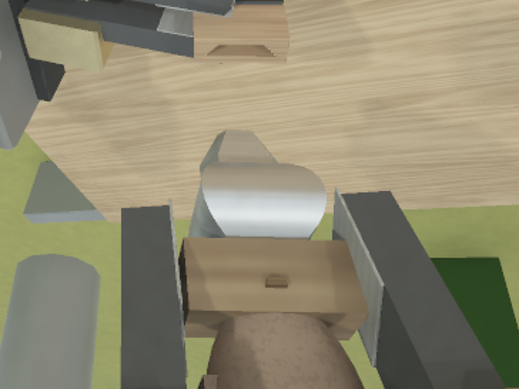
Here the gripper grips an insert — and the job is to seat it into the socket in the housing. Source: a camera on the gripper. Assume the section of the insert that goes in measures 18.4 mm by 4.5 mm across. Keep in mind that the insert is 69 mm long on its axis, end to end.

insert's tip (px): (237, 132)
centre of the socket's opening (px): (240, 51)
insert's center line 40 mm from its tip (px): (273, 331)
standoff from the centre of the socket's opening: 28 mm
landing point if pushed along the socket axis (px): (230, 39)

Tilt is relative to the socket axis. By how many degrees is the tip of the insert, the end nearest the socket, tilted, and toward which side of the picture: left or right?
5° to the left

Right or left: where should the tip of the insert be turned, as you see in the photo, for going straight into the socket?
right

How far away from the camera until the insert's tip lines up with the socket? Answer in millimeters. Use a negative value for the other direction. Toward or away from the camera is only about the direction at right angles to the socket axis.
5

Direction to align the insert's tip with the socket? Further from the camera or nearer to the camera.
further

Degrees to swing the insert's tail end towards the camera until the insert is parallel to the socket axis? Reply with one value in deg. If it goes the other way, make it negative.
0

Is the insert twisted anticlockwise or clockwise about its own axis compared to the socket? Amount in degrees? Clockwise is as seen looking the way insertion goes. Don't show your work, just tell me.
clockwise, 7°

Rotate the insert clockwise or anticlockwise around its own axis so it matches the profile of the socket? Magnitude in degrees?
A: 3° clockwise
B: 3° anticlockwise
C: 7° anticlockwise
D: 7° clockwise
C
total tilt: 5°
